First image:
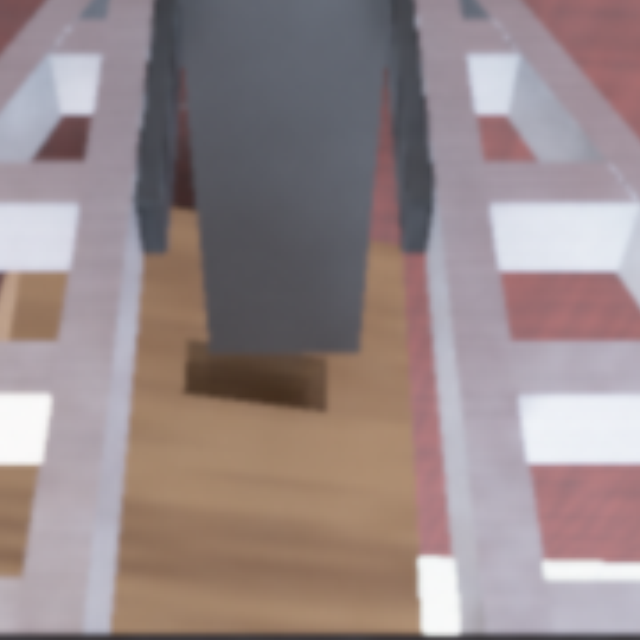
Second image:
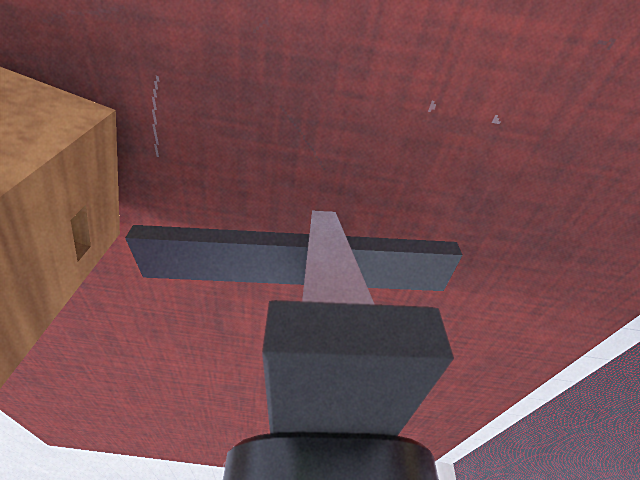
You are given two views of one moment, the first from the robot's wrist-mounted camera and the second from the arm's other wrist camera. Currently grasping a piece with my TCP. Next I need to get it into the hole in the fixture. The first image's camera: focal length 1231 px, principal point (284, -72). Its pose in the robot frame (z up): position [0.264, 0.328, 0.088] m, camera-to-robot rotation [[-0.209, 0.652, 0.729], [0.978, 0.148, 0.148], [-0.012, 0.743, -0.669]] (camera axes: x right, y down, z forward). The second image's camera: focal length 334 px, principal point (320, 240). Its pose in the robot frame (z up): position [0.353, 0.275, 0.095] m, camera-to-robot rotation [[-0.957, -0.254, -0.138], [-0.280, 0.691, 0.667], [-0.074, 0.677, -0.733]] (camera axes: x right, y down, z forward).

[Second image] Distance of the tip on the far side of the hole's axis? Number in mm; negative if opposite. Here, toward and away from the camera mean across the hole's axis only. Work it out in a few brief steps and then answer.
The second image: tip at (137, 252), hole at (81, 234)
The first image: tip at (284, 331), hole at (256, 375)
Let g be the gap along the axis, d the offset away from the second image's camera, and s the offset downward in the second image
s ≈ 0.2 mm
In the second image it looks 13.7 mm out along the axis: 0.92 g + 0.38 d = 13.7
In the first image it looks 5.3 mm out along the axis: 0.45 g + 0.85 d - 0.28 s = 5.3
Solving: g = 15.7 mm, d = -2.0 mm
Answer: -2.0
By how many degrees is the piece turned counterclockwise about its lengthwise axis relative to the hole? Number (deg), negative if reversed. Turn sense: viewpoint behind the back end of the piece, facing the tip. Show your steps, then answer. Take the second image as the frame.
Across its tip, its midline runs from (133, 258) to (141, 245)
Matched to the hole, that would run from (133, 258) to (141, 245)
So it's rolled about 0°
Answer: 0
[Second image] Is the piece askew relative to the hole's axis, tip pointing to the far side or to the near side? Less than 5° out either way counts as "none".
far side
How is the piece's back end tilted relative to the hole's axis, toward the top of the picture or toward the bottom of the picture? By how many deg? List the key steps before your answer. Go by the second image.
Tip at (137, 252)
50 mm back along its center line: (315, 260)
If it were straight, that would be at (304, 302)
The difference has a component of 40.6 px toward the top of the picture
At about 3.36 px/mm, that's 40.6 / 3.36 = 12.1 mm
Its back end leans asin(12.1 / 50) = 14° that way, so its tip points toward the bottom of the picture
Answer: 14° up
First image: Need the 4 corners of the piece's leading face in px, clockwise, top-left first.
(211, 309), (357, 309), (359, 354), (209, 354)
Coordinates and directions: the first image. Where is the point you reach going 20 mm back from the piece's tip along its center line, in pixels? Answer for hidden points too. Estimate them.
(284, 228)
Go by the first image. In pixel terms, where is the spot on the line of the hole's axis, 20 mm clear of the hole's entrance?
(310, 304)
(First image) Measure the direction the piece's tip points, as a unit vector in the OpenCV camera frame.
[0.00, 0.72, 0.69]
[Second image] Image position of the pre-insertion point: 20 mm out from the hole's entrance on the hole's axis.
(155, 256)
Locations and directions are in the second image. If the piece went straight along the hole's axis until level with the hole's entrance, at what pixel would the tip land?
(77, 234)
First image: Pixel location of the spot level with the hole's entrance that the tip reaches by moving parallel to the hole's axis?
(244, 386)
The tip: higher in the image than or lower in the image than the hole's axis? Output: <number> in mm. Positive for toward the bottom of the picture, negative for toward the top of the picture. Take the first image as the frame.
1.4
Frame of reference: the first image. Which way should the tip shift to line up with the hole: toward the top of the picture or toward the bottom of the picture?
up
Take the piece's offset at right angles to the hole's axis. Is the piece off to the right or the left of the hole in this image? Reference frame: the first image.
The left
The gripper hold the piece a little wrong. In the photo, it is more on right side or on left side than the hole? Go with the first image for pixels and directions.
Left side
